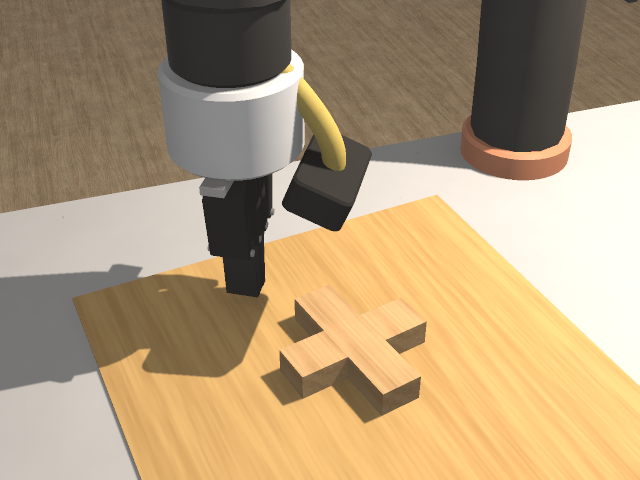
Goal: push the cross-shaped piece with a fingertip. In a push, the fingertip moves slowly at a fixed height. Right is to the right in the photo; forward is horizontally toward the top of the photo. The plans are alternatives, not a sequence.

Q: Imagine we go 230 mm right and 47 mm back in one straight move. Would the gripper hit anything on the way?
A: Yes

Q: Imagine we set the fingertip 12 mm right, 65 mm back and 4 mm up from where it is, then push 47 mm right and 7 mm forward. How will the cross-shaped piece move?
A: It slides, and turns counterclockwise by about 15° (seen from above).

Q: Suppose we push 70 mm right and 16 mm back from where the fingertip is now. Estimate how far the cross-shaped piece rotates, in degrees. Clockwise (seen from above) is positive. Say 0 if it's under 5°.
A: 30

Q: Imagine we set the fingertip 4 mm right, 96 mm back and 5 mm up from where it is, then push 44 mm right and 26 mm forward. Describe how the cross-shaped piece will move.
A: It slides along with almost no turn.

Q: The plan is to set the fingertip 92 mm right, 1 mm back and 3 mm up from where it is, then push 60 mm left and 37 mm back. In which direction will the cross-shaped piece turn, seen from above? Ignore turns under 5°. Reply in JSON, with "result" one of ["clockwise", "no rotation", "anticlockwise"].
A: {"result": "anticlockwise"}

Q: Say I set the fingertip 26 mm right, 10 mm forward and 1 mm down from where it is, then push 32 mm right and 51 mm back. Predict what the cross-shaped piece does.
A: It slides along with almost no turn.

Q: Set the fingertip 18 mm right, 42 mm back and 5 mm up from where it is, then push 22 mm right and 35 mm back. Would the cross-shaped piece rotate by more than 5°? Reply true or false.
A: true

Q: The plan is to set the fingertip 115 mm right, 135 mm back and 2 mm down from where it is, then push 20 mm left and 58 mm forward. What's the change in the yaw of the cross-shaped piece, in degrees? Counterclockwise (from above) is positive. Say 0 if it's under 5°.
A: 11

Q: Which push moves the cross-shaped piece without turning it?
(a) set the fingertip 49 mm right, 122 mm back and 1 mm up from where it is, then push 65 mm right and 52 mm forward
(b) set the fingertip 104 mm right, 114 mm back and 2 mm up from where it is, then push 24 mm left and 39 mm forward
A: (b)

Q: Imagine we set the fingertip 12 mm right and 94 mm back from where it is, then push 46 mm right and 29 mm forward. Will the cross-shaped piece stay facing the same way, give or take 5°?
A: Yes

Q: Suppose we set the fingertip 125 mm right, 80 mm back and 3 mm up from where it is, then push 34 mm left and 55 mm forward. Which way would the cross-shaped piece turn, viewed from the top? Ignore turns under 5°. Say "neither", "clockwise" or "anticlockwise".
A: anticlockwise
